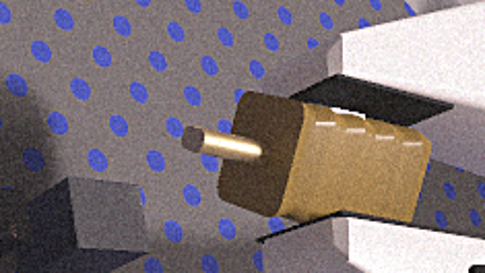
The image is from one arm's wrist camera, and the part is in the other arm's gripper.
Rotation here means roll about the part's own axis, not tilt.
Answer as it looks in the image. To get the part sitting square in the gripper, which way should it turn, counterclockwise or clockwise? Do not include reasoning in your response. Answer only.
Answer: Counterclockwise

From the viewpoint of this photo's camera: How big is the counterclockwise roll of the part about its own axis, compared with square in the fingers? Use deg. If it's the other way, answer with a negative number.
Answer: -25.6

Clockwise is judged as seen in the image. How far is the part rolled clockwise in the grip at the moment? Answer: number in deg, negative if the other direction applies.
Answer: 25.6

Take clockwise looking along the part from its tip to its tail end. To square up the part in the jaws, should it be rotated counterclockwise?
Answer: Yes
